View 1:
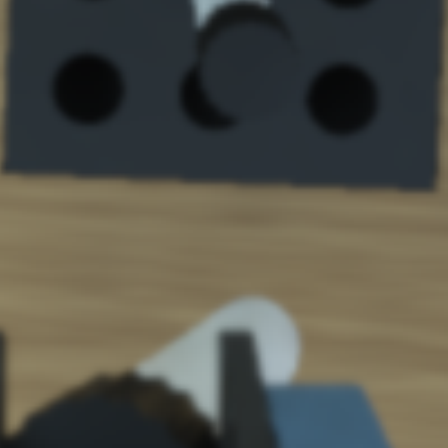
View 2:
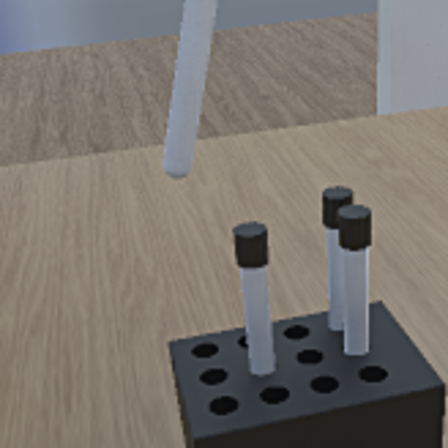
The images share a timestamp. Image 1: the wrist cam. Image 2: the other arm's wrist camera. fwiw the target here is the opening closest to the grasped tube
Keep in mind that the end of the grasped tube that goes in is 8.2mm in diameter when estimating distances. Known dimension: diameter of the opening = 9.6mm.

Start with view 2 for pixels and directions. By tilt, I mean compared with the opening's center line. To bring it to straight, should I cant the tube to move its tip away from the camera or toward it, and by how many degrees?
Tip away from the camera, 12°

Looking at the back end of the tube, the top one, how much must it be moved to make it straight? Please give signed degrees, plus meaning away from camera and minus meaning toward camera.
-12°

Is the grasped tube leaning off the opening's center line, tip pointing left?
Yes

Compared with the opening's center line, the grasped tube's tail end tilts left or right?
Right

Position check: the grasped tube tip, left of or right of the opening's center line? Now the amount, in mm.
Left, 3.3 mm

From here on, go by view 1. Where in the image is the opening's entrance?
(215, 94)

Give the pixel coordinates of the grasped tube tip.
(256, 342)

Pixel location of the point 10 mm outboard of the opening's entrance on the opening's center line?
(219, 117)

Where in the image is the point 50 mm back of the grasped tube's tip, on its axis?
(195, 409)

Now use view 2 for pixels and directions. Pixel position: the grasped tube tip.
(175, 178)

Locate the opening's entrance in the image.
(214, 376)

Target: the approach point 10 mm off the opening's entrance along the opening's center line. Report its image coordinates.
(210, 351)

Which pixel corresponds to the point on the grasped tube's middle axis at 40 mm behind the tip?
(197, 26)

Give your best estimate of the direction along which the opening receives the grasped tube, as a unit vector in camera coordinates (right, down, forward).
[0.06, 0.83, 0.55]

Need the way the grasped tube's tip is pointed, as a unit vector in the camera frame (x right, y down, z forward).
[-0.19, 0.93, 0.32]

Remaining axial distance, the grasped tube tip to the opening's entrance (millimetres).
68.8 mm

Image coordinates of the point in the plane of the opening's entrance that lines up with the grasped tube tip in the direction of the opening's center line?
(204, 378)

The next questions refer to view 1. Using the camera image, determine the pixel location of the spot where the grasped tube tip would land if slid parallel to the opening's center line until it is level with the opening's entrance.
(213, 119)

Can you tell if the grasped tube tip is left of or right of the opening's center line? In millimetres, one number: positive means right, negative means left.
-0.8
